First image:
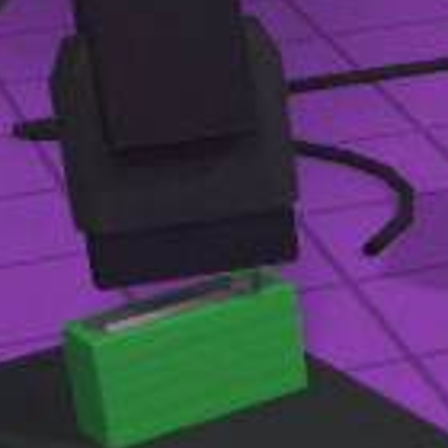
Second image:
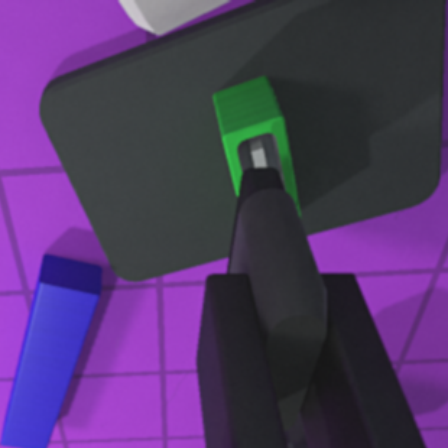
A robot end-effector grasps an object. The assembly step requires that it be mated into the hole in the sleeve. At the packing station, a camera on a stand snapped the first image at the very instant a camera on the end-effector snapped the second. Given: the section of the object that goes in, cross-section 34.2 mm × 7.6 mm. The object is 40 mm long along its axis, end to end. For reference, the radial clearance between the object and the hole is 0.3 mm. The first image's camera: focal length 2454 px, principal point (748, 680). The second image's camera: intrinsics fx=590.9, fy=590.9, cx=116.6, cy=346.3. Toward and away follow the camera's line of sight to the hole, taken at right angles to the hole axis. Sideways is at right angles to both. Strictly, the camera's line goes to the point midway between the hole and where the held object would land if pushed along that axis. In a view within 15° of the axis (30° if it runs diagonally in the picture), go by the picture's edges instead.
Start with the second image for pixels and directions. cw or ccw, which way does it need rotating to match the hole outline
ccw

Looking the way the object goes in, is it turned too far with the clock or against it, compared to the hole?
With it

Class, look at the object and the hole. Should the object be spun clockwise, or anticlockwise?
anticlockwise

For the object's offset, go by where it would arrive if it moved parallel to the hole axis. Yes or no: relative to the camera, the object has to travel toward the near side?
Yes

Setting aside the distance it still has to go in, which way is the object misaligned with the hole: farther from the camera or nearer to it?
Farther

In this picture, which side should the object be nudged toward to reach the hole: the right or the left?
It should be nudged toward the right.
